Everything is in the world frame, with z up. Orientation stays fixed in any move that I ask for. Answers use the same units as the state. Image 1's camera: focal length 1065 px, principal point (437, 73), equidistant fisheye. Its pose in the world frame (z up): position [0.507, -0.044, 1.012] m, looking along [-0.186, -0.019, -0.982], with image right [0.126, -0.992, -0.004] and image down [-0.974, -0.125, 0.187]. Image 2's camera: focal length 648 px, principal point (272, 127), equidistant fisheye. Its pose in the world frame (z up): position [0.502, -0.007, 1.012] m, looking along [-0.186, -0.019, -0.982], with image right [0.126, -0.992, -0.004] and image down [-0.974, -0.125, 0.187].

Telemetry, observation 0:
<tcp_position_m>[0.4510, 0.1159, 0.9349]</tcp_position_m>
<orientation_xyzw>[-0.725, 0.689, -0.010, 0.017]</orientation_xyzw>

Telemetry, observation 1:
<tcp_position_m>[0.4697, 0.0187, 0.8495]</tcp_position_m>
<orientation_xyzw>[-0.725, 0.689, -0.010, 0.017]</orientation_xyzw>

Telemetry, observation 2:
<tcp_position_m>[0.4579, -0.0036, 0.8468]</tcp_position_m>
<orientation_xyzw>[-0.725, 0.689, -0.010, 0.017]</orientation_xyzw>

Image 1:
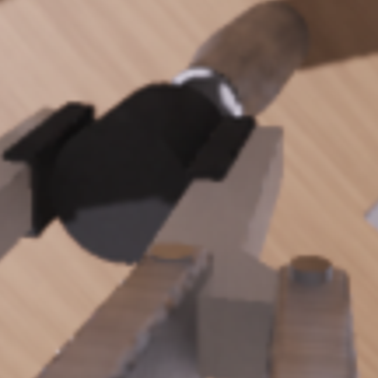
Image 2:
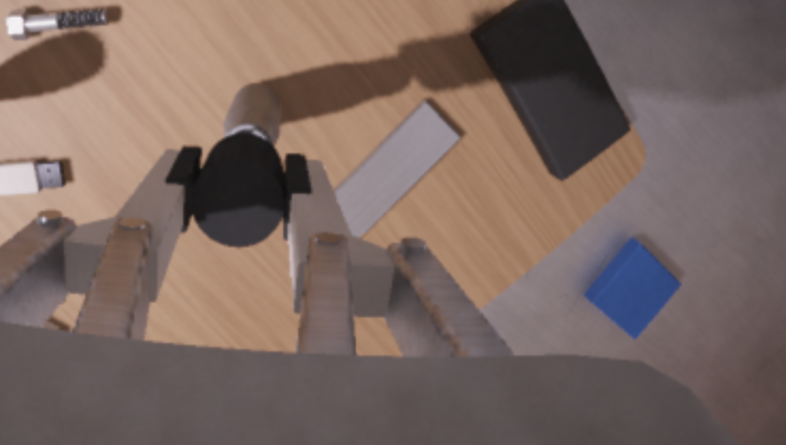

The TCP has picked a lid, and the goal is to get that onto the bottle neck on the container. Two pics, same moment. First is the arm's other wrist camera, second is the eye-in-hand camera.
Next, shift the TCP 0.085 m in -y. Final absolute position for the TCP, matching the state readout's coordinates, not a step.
[0.4579, -0.0886, 0.8468]
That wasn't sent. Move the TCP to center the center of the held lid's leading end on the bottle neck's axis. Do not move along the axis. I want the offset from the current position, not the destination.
[0.0004, 0.0000, 0.0000]
